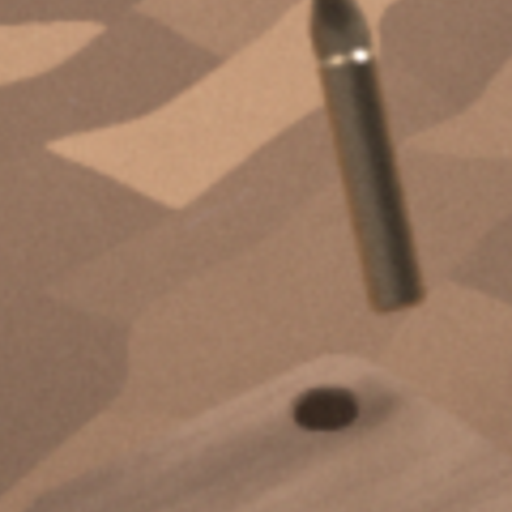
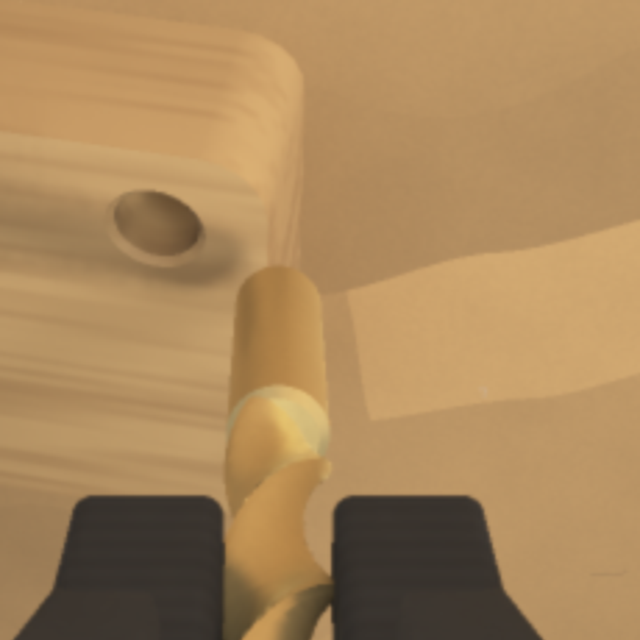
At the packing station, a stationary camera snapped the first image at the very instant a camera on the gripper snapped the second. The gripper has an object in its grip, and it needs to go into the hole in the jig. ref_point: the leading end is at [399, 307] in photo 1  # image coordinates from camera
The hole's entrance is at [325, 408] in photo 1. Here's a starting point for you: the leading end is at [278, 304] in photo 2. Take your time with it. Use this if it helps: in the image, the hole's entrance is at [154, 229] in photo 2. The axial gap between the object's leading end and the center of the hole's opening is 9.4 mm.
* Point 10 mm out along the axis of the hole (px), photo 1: [321, 350]
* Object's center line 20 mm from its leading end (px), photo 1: [369, 169]
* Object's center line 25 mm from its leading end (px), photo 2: [278, 390]
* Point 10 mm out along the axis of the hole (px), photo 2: [132, 296]
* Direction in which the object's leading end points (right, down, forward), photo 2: [0.00, -0.36, 0.93]
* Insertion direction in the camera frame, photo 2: [0.19, -0.74, 0.64]
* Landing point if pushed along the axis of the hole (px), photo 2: [295, 240]
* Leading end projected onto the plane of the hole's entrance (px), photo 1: [403, 362]
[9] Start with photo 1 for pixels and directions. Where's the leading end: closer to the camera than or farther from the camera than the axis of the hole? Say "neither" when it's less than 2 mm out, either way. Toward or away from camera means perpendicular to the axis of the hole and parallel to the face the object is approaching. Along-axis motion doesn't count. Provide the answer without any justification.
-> Farther
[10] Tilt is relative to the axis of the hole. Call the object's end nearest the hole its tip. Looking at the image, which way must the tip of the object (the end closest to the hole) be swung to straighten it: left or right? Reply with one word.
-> left
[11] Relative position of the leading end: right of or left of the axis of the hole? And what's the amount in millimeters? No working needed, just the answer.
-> 11.3 mm right
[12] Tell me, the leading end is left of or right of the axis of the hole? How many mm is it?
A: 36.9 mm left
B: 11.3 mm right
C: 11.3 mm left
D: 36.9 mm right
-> B
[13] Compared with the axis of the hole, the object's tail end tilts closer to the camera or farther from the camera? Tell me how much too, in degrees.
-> 29° farther
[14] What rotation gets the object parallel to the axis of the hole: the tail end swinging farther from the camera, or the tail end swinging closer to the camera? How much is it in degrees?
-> 29° closer
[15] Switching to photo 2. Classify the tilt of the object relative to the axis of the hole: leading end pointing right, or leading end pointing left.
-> Left
